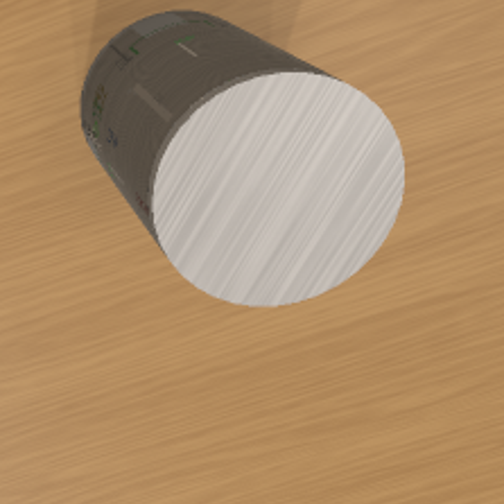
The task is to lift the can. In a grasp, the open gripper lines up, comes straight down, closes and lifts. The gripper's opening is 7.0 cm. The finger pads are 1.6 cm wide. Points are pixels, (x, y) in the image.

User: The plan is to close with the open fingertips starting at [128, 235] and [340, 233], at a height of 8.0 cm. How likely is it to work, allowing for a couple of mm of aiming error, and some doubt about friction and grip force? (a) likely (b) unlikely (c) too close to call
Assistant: c
